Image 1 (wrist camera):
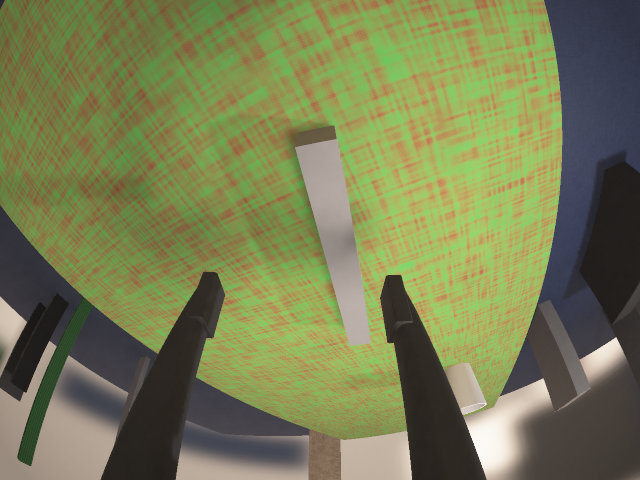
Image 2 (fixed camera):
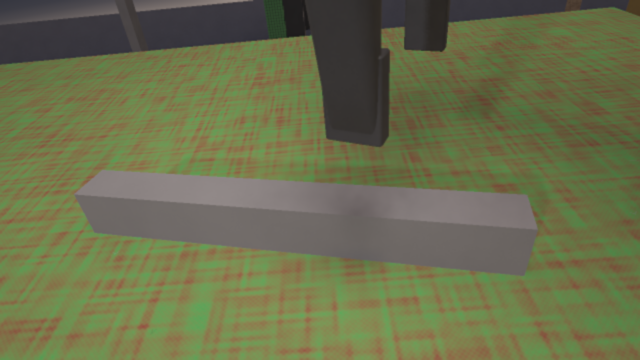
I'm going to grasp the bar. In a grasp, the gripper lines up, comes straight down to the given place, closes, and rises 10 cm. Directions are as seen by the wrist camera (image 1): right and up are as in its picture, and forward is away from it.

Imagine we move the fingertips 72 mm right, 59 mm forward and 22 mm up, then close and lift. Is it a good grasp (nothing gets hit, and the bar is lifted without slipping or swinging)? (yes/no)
no
